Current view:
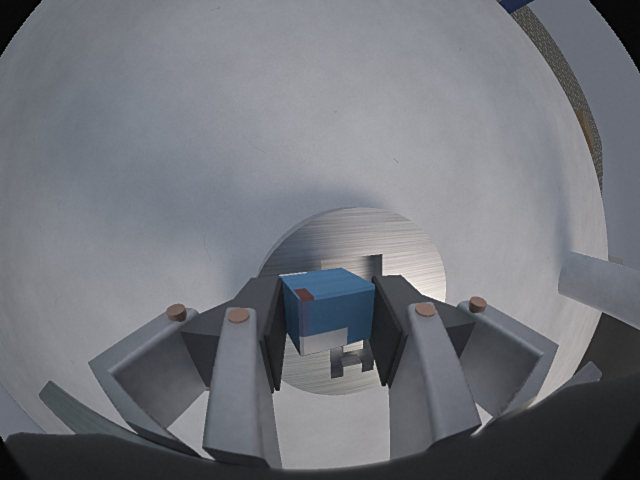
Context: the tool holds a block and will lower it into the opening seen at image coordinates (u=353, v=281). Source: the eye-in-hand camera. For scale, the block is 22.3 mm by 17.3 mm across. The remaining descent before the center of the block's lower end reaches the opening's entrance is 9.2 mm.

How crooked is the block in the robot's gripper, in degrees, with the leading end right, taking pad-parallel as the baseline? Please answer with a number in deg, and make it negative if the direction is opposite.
-21

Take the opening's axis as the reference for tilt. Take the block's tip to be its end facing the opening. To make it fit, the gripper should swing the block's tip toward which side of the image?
Right

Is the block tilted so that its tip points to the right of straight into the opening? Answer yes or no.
no

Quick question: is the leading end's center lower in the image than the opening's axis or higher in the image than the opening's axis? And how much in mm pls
0 mm

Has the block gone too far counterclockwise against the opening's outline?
No

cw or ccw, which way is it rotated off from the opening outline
cw

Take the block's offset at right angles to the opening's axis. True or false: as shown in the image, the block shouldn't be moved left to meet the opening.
True
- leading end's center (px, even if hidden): (311, 294)
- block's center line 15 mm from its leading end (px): (329, 312)
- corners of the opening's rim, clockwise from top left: (321, 260), (382, 253), (381, 300), (323, 309)
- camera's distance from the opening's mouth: 9.2 cm
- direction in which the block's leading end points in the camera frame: [-0.37, -0.16, 0.91]
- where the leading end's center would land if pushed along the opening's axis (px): (307, 285)
